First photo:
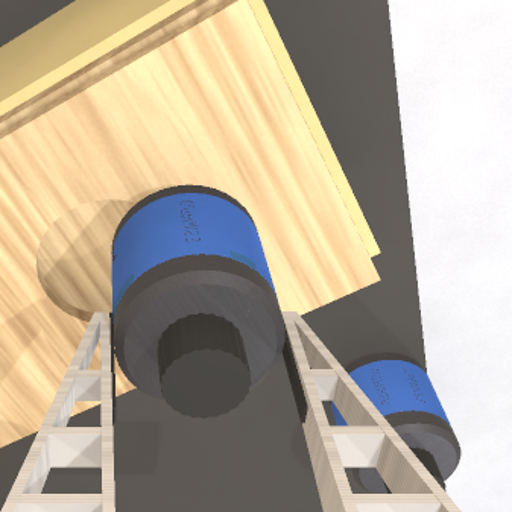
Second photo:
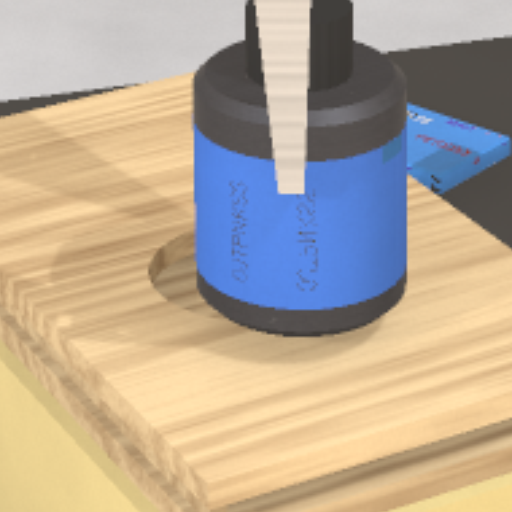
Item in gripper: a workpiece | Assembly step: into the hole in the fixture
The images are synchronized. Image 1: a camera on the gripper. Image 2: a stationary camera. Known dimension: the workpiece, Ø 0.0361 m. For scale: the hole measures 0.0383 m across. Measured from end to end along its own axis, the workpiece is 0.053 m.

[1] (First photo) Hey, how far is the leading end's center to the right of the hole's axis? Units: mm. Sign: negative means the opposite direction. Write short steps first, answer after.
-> Leading end at [184, 247], hole at [110, 265]
Gap along the axis ≈ 5.3 mm
Pushed straight in, it lands at [182, 235]
Its miss has a component of 74.7 px to the right
Scale that way ≈ 3.93 px/mm
Offset = 74.7 / 3.93 = 19.0 mm
Answer: +19.0
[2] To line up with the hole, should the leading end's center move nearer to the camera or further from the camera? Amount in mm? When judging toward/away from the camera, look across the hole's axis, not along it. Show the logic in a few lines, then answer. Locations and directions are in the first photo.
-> The first photo: leading end at [184, 247], hole at [110, 265]
The second photo: leading end at [301, 290], hole at [255, 268]
Let g be the gap along the axis, d the offset away from the first photo's camera, and s the offset to the right in the first photo
s ≈ 19.0 mm
In the first photo it looks -3.9 mm out along the axis: 0.55 g + 0.84 d - 0.06 s = -3.9
In the second photo it looks -3.9 mm out along the axis: 0.89 g - 0.03 d - 0.46 s = -3.9
Solving: g = 5.2 mm, d = -6.7 mm
Answer: further, 6.7 mm
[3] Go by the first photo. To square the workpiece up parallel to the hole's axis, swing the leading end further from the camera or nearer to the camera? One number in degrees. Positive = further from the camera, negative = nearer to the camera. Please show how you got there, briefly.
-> Leading end at [184, 247]
50 mm back along its center line: [204, 374]
If it were straight, that would be at [204, 378]
The difference has a component of 3.4 px nearer to the camera
At about 3.75 px/mm, that's 3.4 / 3.75 = 0.9 mm
Its tail end leans asin(0.9 / 50) = 1° that way, so its leading end points further from the camera
Answer: -1
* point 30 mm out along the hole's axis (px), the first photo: [111, 336]
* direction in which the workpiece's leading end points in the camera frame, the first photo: [0.02, -0.61, 0.79]
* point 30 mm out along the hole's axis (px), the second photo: [250, 114]
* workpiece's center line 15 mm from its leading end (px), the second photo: [300, 211]
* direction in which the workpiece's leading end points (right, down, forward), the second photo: [0.03, 0.96, 0.26]
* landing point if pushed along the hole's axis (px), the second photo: [301, 318]
